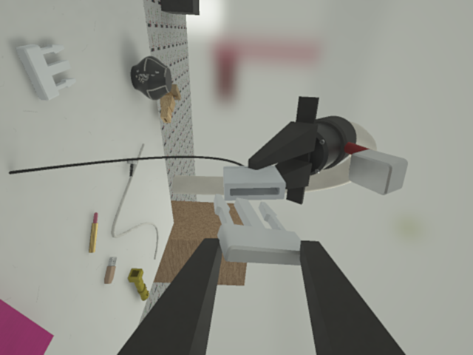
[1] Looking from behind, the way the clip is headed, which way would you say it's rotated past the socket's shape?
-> Clockwise.
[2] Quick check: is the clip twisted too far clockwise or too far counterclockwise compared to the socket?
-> clockwise
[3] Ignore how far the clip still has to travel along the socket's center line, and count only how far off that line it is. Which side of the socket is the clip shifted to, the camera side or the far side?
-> The camera side, 12 mm.
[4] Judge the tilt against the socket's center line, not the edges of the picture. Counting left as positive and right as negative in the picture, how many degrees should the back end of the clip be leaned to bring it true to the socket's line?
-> 10°
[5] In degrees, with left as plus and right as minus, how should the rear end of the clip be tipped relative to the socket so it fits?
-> +10°
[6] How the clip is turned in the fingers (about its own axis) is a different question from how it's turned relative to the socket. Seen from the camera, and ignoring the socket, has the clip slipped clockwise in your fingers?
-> Yes
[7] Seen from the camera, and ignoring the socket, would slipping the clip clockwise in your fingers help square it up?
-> No
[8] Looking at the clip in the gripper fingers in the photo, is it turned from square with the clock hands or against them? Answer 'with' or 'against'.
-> with
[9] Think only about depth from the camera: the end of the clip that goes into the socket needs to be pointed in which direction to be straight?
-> Away from the camera
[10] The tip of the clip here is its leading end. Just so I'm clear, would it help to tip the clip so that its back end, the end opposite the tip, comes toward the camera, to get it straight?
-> Yes
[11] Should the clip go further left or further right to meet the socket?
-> right
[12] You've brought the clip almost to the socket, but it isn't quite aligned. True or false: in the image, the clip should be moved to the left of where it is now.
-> False
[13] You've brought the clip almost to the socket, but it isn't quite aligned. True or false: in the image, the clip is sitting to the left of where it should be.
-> True
